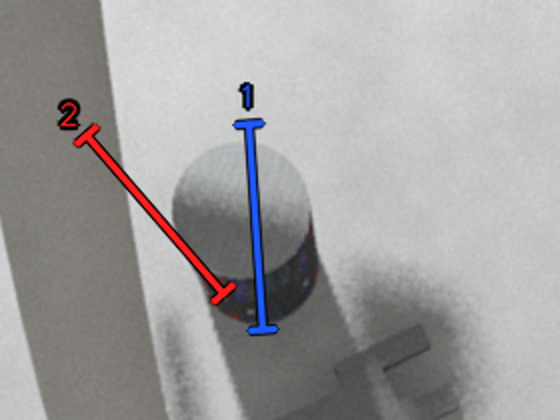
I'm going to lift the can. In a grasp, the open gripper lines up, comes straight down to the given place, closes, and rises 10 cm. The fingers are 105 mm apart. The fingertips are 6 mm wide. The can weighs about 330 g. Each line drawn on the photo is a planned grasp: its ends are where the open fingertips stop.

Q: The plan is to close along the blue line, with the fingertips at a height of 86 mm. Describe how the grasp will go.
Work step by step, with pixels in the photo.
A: Open fingertips: (249, 124) and (262, 329)
Way in: clear.
The fingers overlap it by 36 mm from their tips.
Width at the pads: 65 mm
Once gripped, the pads press on it about 5° from head-on.
Weight: about 330 g
Center of mass: (250, 238), 5 mm horizontally from the middle of where it's gripped
The pads can hold that.
Answer: It's held firmly, and lifts cleanly.
